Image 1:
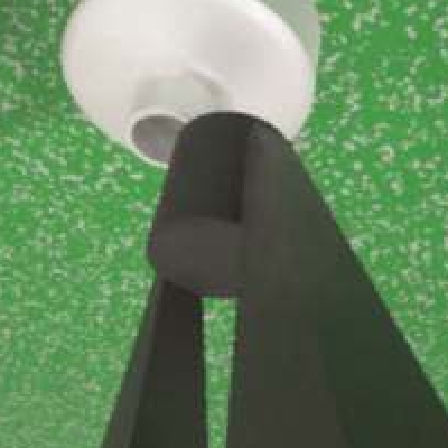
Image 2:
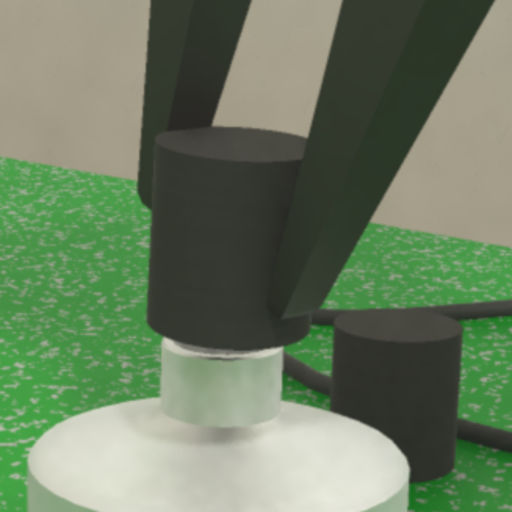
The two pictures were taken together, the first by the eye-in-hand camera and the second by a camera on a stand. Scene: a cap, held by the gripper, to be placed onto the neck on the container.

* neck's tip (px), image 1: (165, 140)
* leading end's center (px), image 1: (233, 154)
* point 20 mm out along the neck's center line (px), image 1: (142, 215)
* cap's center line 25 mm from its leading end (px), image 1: (212, 256)
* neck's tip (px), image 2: (222, 341)
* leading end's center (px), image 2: (228, 325)
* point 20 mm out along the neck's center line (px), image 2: (226, 209)
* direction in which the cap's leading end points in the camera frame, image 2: [-0.06, 0.96, 0.27]
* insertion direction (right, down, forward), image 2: [-0.03, 0.97, 0.24]
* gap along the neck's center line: 0.7 cm
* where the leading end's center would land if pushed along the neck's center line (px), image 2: (226, 372)
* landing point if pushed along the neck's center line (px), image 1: (239, 129)
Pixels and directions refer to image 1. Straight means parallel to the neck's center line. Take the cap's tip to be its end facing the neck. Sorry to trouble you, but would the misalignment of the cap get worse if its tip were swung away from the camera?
Yes
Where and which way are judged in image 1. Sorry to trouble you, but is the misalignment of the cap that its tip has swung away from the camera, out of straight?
Yes
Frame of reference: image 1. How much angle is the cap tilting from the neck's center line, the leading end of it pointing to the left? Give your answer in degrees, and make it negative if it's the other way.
1
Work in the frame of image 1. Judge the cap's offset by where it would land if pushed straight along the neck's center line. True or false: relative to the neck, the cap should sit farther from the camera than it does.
True
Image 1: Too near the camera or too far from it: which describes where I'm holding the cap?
Too near the camera.
